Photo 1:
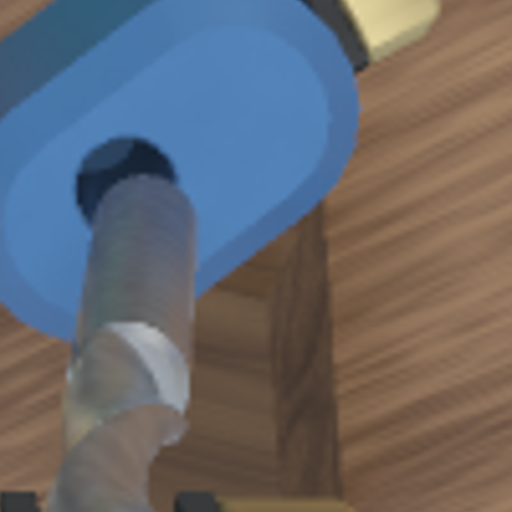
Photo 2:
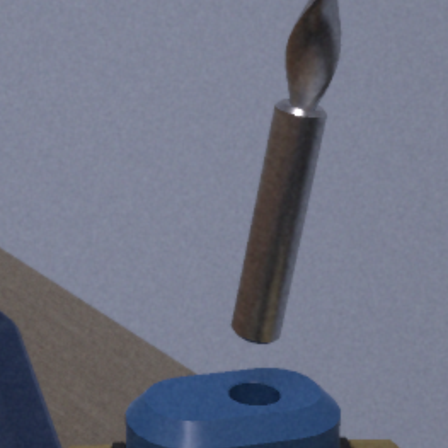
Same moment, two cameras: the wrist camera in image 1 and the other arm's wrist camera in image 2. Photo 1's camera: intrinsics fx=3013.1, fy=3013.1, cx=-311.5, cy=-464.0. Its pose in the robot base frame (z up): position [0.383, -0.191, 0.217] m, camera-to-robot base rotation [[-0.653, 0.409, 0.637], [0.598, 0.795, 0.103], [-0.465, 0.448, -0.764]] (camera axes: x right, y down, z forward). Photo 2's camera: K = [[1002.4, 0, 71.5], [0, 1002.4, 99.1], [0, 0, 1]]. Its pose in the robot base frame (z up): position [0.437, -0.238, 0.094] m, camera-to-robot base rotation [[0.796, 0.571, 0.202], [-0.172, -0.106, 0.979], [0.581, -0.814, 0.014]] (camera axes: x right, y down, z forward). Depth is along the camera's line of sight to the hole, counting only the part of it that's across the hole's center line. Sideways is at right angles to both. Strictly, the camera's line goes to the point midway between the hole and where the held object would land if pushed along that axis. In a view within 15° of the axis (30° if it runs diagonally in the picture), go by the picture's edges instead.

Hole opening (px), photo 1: [127, 189]
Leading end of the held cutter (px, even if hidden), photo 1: [146, 222]
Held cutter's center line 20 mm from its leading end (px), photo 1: [134, 326]
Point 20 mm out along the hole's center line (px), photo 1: [180, 284]
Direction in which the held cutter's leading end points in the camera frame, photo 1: [0.18, -0.05, 0.98]
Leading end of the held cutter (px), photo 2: [254, 334]
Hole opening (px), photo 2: [254, 392]
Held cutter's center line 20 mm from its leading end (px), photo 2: [285, 182]
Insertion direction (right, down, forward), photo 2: [0.03, 0.98, 0.17]
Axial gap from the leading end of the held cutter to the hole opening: 7.8 mm
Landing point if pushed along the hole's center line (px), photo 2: [254, 393]
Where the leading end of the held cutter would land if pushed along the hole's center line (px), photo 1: [127, 188]
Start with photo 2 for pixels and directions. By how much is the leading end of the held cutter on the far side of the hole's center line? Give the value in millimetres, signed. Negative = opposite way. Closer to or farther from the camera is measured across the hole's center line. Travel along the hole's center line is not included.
-0.1
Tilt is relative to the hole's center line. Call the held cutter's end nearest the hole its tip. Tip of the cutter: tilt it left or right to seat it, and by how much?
Right by 10°
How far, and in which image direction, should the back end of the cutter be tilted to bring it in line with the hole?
10° to the left
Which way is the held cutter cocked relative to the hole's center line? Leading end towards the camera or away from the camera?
Away
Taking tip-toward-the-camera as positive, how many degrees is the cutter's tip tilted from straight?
-3 degrees
